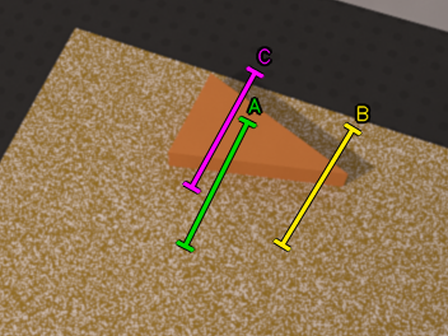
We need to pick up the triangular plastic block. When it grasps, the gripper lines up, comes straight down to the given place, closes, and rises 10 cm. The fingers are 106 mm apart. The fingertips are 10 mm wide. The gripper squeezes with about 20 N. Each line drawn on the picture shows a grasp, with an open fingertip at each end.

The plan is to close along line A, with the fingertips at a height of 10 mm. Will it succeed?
No
